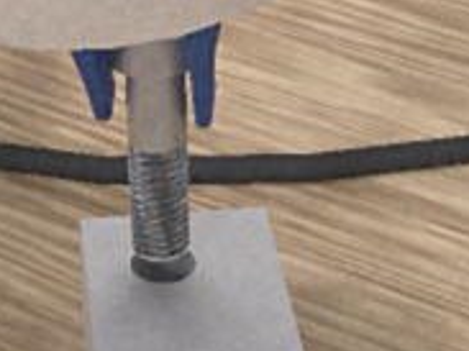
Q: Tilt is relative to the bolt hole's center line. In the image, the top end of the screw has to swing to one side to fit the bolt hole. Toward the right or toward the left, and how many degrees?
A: Toward the right, 2°
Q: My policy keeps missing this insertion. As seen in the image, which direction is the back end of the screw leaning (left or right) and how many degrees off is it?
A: Left, 2 degrees
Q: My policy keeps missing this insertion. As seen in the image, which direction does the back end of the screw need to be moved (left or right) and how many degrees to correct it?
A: Right, 2 degrees
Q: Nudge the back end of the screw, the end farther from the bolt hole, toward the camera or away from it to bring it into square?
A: Toward the camera
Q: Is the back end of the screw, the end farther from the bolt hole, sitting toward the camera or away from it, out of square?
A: Away from it
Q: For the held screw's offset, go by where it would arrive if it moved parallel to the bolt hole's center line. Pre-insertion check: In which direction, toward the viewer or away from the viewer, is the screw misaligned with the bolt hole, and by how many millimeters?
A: Away from the viewer, 1.0 mm
